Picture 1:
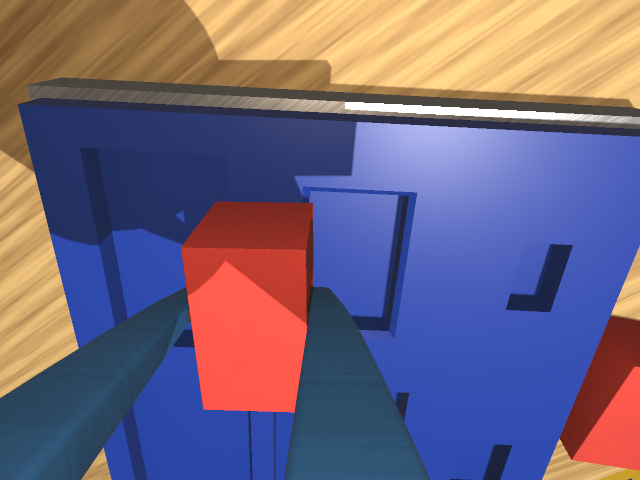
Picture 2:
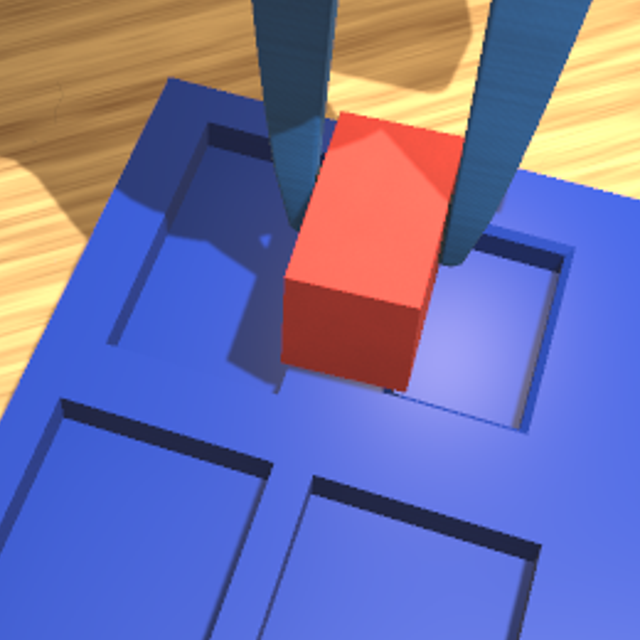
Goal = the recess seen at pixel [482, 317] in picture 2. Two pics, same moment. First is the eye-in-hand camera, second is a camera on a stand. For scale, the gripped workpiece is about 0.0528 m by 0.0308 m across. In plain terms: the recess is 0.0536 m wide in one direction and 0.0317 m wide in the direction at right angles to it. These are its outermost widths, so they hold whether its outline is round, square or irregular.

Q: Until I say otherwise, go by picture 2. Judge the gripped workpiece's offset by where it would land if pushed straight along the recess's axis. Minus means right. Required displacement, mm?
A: -28.8 mm
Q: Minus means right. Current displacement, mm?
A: 28.8 mm
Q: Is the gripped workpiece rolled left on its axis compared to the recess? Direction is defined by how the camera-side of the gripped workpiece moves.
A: no
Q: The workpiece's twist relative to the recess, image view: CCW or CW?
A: CCW
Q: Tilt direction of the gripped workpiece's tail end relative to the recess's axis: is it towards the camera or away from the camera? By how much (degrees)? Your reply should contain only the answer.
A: 2.4° away
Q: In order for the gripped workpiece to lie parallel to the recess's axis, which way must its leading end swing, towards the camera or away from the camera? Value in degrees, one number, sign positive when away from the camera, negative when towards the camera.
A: 2.4
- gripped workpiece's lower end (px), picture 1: (268, 275)
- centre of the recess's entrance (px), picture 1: (352, 269)
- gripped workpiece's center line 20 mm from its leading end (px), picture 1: (258, 307)
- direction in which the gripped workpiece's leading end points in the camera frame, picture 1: [0.04, -0.41, 0.91]
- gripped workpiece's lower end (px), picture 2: (368, 292)
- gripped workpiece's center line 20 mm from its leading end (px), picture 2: (374, 243)
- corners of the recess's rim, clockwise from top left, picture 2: (446, 218), (566, 250), (521, 425), (391, 387)
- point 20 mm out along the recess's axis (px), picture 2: (494, 271)
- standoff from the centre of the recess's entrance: 1.5 mm
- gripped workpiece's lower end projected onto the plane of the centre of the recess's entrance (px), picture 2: (367, 296)
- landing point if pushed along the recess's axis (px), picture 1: (268, 273)
